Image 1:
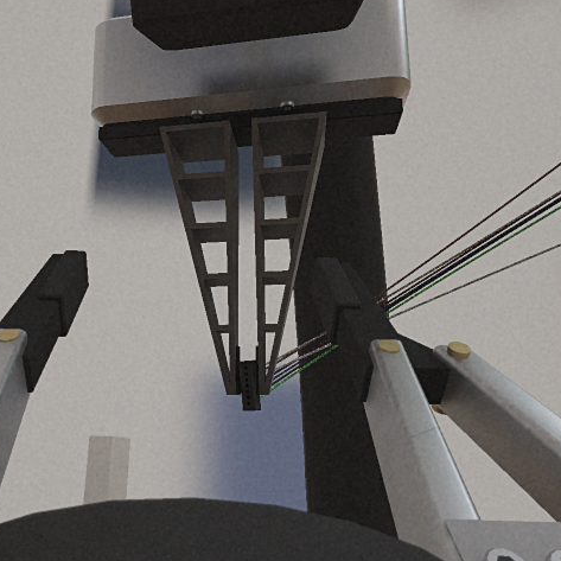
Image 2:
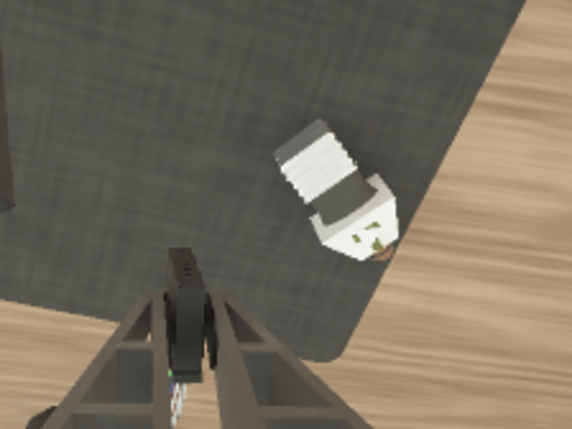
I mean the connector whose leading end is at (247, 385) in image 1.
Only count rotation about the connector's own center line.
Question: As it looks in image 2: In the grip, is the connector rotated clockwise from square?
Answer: No
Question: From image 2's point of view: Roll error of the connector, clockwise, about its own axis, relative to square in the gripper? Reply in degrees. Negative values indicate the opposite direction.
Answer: -4.5
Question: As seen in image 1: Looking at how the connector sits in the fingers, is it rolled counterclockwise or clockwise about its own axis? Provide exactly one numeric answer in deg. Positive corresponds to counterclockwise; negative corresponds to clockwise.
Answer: 4.5
